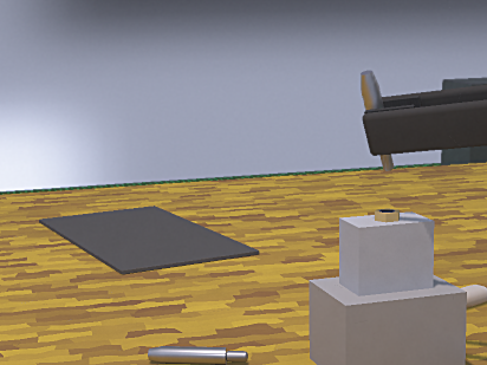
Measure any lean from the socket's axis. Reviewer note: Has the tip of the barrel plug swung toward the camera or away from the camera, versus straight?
The tip has swung 15.0° away from the camera.
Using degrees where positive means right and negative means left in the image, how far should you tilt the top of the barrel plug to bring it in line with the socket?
12.3°
